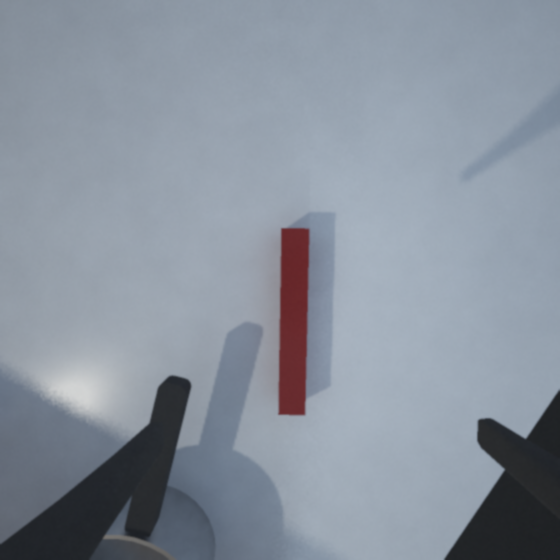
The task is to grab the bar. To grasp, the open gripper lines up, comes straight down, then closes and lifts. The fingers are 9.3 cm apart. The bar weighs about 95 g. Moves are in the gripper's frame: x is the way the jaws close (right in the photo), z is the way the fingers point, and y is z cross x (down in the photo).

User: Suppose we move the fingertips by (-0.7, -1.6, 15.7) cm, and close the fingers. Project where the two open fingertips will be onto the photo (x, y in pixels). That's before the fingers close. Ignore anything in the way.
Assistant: (231, 304) and (342, 302)

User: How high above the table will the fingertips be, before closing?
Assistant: 3.2 cm

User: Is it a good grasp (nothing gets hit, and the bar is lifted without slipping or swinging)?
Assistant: No
